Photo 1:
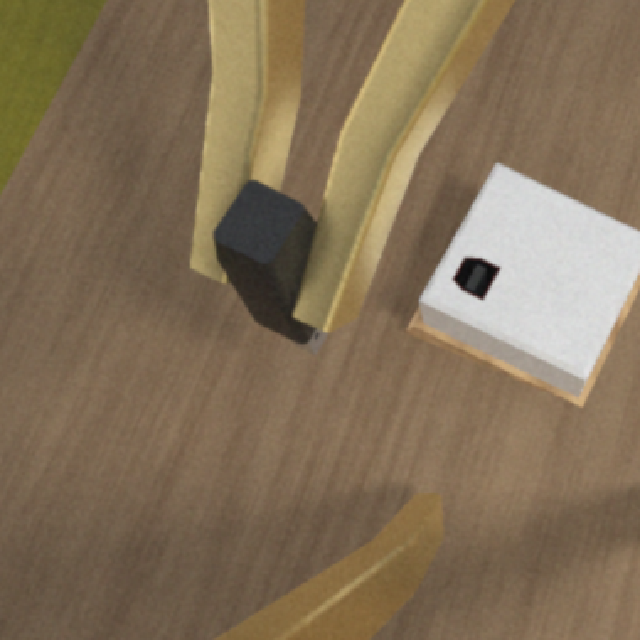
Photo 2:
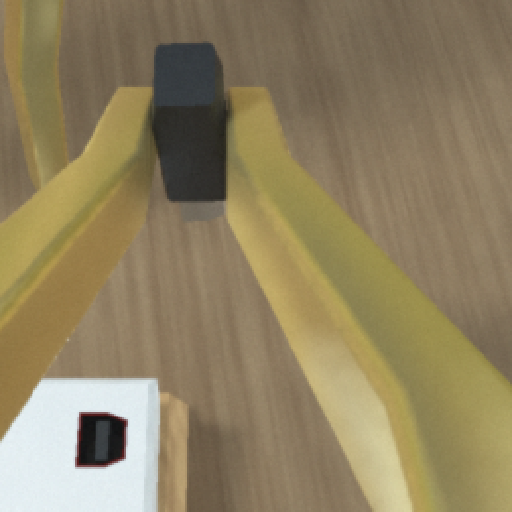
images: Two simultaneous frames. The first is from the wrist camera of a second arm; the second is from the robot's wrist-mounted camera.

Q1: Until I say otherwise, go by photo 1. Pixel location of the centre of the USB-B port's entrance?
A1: [475, 276]
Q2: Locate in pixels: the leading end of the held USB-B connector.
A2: [308, 330]
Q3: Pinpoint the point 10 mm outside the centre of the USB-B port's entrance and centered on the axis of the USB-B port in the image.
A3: [474, 255]
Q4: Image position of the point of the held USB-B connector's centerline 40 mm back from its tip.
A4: [261, 226]
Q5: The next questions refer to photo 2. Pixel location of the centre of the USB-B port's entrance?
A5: [101, 439]
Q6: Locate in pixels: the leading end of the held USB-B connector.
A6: [204, 200]
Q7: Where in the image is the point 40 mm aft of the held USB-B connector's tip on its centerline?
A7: [184, 79]
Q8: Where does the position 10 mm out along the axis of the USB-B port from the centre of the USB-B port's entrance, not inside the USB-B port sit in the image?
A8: [96, 422]
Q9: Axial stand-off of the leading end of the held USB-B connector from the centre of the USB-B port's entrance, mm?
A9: 22.9 mm
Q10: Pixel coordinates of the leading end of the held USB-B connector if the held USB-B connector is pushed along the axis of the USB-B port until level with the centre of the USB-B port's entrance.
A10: [206, 254]
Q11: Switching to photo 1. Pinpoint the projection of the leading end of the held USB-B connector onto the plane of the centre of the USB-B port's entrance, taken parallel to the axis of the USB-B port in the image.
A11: [331, 369]
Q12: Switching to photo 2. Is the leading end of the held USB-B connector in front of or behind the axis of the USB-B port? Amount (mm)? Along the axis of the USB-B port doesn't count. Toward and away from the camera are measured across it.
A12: behind, 30.9 mm
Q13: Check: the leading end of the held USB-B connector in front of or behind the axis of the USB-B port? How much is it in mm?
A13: behind, 30.9 mm
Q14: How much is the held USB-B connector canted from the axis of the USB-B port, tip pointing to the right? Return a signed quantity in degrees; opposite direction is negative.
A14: 3
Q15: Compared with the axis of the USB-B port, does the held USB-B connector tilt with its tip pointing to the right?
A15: yes
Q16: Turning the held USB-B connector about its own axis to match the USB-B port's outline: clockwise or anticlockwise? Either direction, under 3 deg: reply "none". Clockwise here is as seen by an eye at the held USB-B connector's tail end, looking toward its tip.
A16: none
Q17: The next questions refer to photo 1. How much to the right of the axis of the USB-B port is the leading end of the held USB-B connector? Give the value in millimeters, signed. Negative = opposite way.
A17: -36.2
